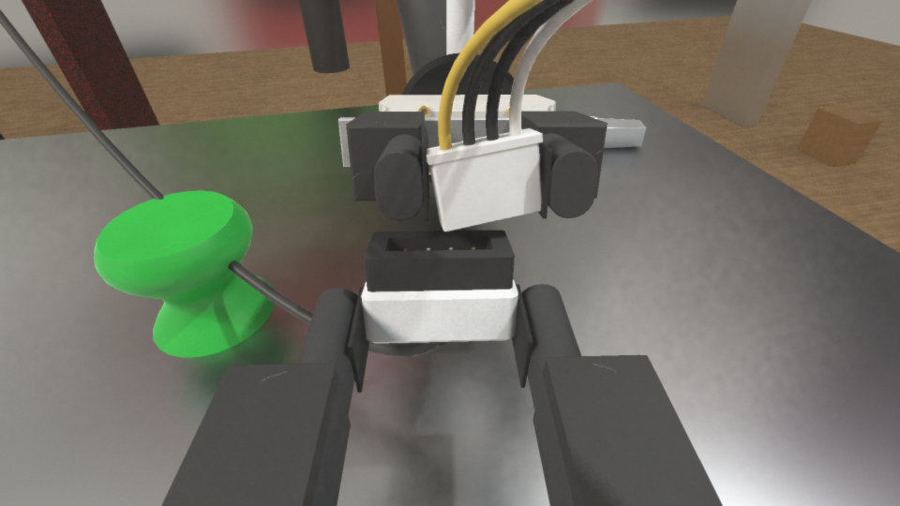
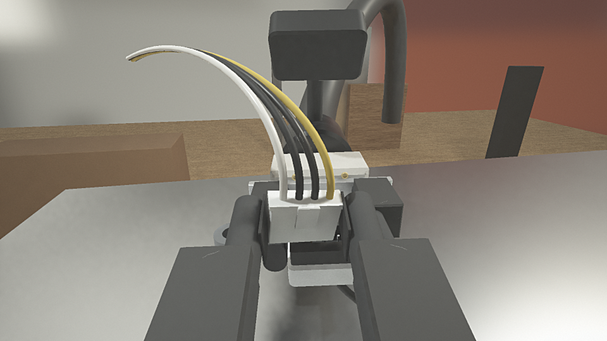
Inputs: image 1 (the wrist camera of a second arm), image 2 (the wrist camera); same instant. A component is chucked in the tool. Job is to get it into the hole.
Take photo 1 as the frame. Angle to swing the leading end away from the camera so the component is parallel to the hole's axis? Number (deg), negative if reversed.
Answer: -2

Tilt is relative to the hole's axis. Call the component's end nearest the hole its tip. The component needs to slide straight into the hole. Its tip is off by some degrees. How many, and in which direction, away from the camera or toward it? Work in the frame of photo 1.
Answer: 2 degrees, away from the camera.

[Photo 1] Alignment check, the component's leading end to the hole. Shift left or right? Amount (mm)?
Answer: left, 13.5 mm

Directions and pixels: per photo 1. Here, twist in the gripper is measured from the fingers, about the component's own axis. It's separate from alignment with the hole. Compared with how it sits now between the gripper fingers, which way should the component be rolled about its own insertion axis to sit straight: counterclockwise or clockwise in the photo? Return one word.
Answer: clockwise

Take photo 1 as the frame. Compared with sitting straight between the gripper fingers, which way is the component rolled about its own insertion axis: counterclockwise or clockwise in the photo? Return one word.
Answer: counterclockwise

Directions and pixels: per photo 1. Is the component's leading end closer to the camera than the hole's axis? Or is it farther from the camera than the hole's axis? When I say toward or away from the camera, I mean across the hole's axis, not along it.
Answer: farther

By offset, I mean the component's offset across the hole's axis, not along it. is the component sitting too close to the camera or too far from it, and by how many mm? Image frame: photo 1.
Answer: too far from the camera, 5.5 mm

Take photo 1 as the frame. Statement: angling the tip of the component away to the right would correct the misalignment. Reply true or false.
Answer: false

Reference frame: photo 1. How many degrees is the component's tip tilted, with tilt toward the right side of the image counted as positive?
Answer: 9°

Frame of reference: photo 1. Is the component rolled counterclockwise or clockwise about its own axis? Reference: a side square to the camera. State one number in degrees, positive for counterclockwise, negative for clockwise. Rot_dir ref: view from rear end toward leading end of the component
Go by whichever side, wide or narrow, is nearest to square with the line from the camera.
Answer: 13

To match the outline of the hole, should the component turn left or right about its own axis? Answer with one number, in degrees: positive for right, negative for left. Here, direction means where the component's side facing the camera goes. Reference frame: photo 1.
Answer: -9
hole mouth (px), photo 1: [439, 243]
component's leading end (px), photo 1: [490, 216]
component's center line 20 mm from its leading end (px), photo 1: [481, 142]
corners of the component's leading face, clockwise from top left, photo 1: [439, 221], [532, 201], [544, 210], [444, 232]
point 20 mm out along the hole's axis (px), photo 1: [438, 168]
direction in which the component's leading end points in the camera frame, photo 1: [0.15, 0.89, 0.43]
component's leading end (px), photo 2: [300, 234]
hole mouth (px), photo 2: [331, 233]
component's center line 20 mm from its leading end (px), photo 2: [306, 198]
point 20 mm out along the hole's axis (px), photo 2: [333, 200]
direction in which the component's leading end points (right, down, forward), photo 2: [-0.14, 0.81, 0.57]
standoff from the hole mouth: 5.8 mm
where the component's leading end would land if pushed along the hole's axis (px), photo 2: [300, 243]
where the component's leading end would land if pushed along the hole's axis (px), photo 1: [489, 236]
